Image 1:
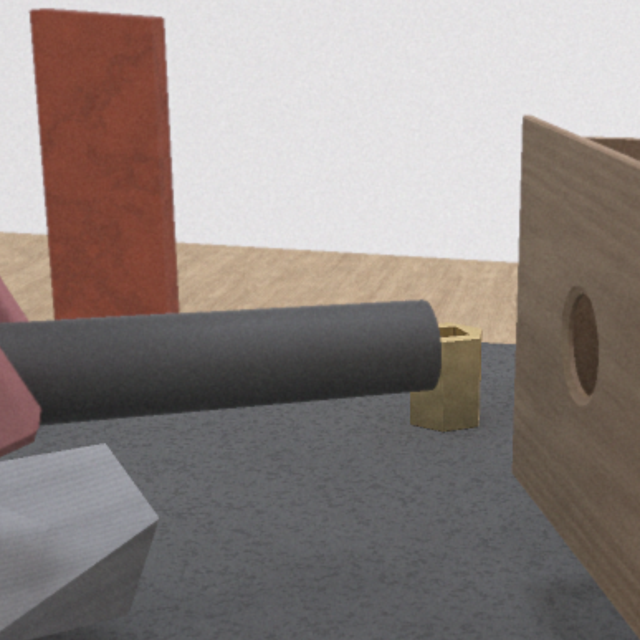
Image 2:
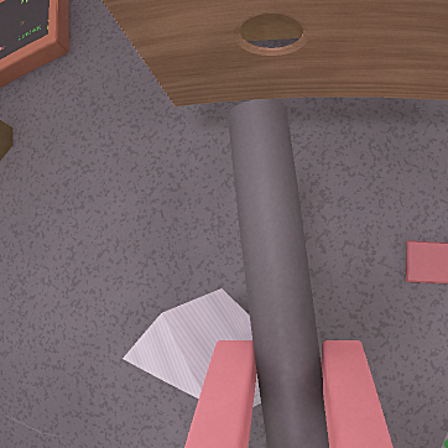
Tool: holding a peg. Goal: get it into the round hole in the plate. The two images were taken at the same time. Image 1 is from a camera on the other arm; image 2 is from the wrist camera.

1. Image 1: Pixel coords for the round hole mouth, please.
[578, 345]

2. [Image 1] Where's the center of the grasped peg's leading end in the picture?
[426, 345]

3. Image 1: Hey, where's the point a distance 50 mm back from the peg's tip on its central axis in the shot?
[103, 368]

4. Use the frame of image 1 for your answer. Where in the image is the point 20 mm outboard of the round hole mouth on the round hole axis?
[465, 350]

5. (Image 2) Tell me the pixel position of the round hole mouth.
[271, 35]

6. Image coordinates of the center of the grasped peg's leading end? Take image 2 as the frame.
[257, 113]

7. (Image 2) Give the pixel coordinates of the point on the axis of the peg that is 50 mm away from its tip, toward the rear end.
[281, 305]

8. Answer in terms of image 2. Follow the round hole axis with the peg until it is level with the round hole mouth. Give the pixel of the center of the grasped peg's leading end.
[259, 35]

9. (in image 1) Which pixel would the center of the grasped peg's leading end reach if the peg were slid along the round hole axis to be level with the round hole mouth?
[573, 339]

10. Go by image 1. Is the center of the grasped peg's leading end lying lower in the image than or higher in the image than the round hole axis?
Higher

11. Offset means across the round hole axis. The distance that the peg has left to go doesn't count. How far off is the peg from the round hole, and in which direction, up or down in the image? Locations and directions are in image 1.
1.1 mm up

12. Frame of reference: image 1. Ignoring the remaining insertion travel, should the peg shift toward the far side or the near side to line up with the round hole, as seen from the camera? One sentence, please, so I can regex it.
It should shift toward the near side.

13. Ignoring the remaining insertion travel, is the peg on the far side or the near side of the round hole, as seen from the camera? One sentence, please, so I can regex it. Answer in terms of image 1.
It is on the far side.

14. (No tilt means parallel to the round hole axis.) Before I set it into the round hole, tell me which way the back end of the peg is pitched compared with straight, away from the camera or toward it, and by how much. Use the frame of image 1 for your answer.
Toward the camera by 7°

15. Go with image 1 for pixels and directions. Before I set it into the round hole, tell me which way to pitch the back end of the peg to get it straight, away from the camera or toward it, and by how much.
Away from the camera by 7°

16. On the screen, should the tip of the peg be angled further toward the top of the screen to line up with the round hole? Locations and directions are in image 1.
No

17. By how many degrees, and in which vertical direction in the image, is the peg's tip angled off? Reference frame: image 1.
2° up

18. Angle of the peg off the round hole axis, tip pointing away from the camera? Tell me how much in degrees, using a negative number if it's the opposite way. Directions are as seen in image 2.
1
